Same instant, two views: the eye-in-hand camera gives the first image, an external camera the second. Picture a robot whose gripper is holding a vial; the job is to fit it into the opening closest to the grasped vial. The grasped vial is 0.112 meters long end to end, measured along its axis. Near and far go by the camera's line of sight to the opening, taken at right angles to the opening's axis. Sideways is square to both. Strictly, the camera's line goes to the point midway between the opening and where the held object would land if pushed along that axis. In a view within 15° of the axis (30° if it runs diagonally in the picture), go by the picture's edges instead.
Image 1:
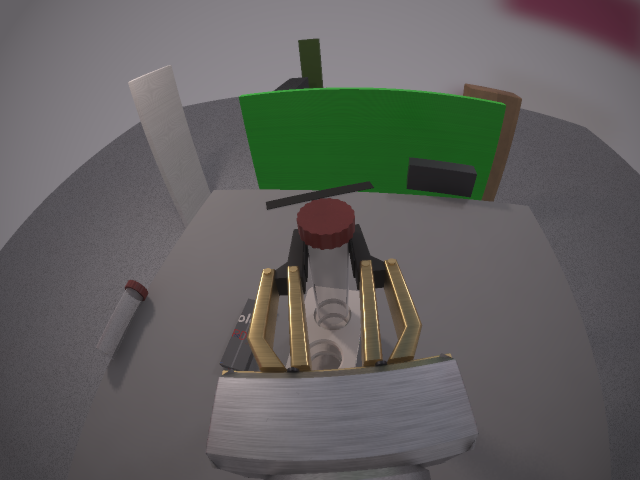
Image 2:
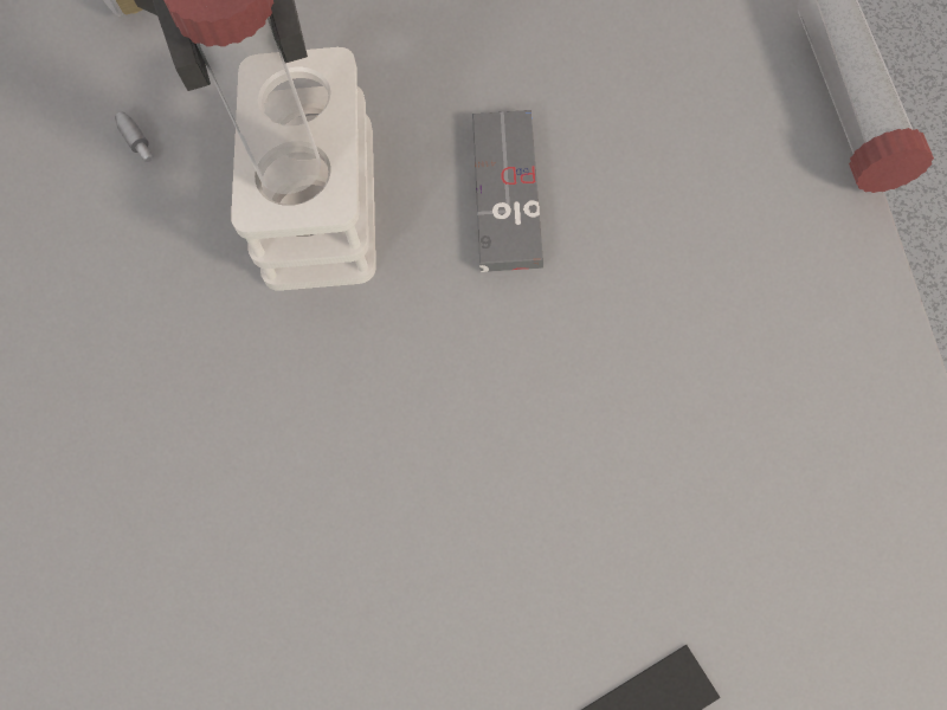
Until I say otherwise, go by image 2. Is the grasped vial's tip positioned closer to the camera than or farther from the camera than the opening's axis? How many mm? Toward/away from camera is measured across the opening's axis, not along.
0 mm
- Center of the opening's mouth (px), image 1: (332, 314)
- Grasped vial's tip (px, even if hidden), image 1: (332, 311)
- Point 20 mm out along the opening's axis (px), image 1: (331, 302)
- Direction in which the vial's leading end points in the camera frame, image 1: [0.07, 0.72, 0.69]
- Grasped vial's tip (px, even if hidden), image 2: (290, 168)
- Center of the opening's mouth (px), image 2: (292, 172)
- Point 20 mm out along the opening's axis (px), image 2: (282, 146)
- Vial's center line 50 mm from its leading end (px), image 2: (260, 97)
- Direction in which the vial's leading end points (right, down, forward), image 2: [0.06, 0.41, 0.91]
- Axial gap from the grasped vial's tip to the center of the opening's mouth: 4 mm
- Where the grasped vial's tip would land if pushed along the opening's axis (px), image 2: (292, 173)
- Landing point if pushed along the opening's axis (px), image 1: (332, 313)
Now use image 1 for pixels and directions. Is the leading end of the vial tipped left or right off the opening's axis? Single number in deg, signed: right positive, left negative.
0
